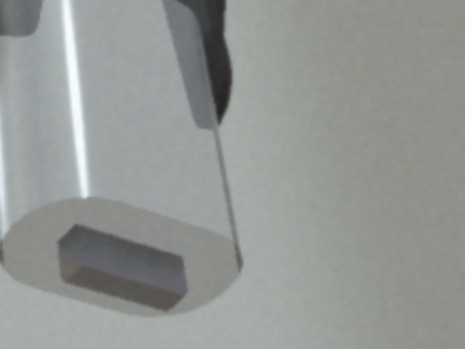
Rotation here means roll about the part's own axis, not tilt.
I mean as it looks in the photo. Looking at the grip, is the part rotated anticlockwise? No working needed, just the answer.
No
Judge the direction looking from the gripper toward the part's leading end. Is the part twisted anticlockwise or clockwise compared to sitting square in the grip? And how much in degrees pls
17° anticlockwise
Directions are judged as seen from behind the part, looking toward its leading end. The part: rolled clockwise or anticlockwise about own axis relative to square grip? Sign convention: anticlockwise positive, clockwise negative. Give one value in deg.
17
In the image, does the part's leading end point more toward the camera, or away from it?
Toward
